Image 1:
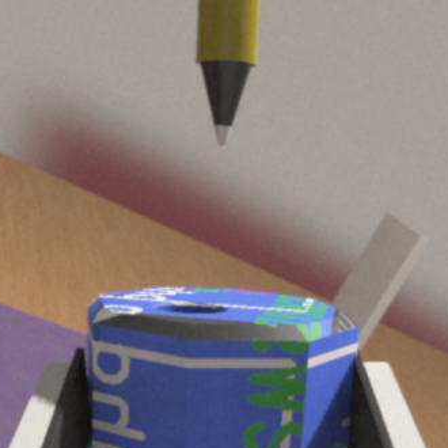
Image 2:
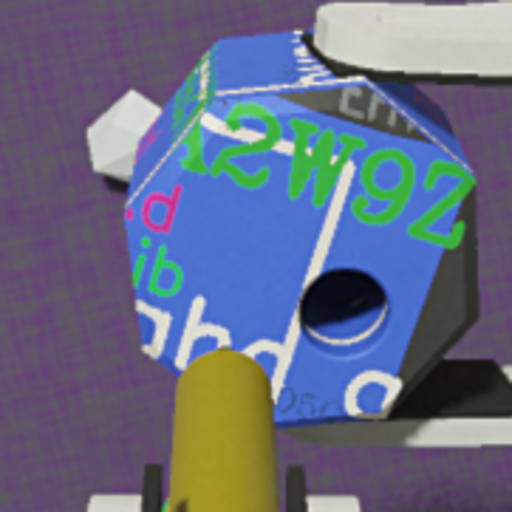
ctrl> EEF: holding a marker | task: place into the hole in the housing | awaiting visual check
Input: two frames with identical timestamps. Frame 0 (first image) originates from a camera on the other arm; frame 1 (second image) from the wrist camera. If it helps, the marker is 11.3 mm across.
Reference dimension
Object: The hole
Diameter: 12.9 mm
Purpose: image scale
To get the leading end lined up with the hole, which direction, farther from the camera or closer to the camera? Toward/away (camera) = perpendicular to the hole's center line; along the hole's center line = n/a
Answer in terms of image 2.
Farther
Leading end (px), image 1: (221,146)
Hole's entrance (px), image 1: (190,307)
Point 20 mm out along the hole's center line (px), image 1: (194,193)
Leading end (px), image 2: (224,348)
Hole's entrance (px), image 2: (344,314)
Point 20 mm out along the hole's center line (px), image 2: (353,368)
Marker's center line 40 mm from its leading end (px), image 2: (224,492)
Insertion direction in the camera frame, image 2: [-0.01, -0.51, 0.86]
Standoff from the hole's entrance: 0.0286 m
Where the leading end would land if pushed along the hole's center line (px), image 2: (225,271)
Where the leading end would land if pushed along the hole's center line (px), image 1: (214,295)
